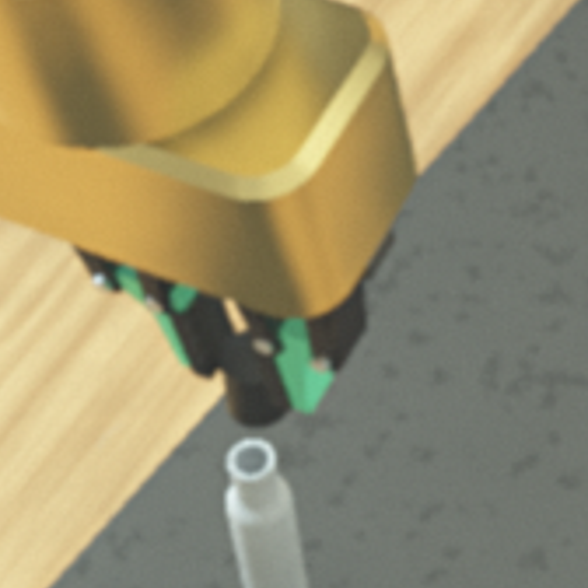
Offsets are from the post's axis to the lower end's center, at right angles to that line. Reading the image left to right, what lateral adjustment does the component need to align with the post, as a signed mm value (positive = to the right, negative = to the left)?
-4.6 mm
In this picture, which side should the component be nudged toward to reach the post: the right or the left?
It should be nudged toward the left.
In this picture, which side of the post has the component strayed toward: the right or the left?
It has strayed toward the right.
